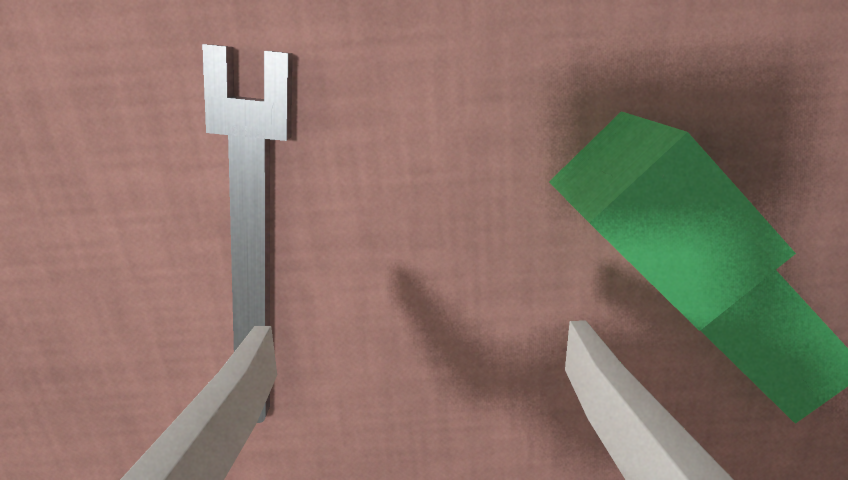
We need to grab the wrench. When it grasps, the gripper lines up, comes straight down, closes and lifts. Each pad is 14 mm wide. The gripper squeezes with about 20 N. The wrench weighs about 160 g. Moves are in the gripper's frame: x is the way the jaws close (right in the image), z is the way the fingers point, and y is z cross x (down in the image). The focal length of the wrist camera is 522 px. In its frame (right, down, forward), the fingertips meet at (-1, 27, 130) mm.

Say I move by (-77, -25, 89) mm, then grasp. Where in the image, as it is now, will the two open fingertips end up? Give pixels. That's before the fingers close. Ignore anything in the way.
(129, 174) and (316, 171)

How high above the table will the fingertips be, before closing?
6 mm

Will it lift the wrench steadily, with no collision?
Yes
